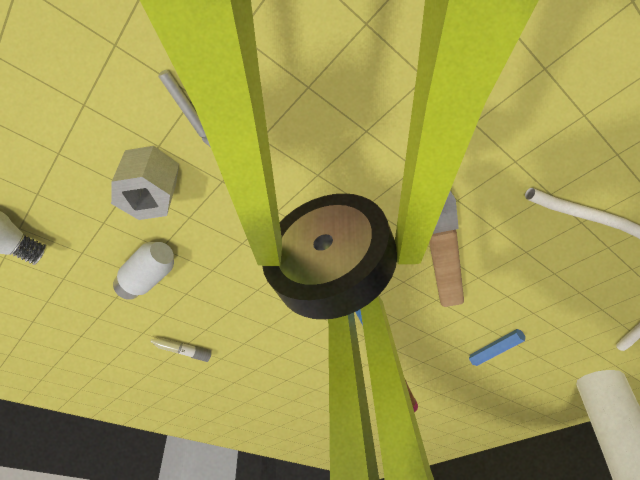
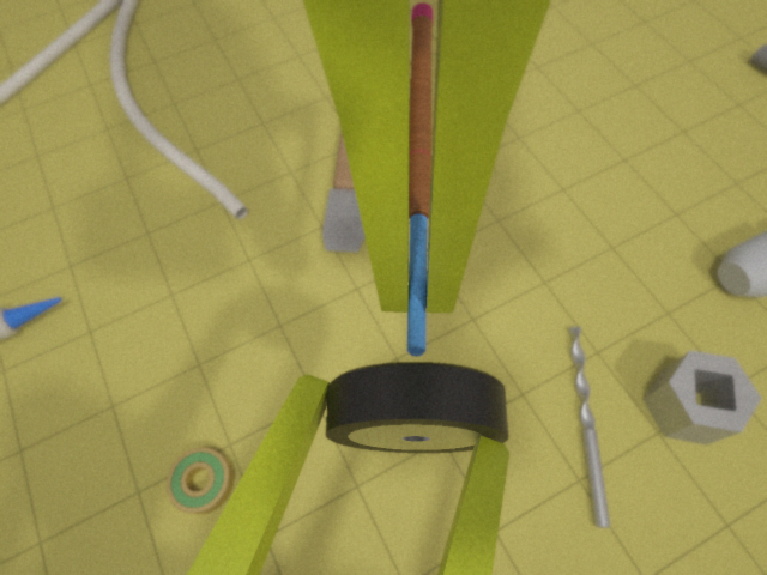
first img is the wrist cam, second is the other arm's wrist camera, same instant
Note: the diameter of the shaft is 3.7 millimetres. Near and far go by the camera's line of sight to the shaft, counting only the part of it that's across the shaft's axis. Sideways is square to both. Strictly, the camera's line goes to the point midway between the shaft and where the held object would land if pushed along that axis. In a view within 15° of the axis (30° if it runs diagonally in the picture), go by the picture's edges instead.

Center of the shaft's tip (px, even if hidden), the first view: [343, 275]
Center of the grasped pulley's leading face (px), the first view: [335, 264]
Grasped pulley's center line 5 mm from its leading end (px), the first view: [329, 253]
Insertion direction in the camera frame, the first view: [0.33, 0.62, 0.71]
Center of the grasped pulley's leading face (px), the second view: [415, 387]
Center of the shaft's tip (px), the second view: [416, 354]
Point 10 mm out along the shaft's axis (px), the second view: [415, 406]
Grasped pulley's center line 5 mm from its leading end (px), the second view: [415, 414]
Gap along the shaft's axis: 6.8 mm
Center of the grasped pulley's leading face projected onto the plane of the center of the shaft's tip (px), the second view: [416, 352]
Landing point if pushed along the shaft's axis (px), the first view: [343, 279]
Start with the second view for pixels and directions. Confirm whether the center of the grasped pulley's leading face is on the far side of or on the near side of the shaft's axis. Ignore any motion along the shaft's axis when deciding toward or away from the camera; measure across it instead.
Near side
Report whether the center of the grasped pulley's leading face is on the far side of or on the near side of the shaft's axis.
Near side
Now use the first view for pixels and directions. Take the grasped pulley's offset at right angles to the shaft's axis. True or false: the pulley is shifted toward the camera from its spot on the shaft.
True
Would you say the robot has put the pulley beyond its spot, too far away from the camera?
No
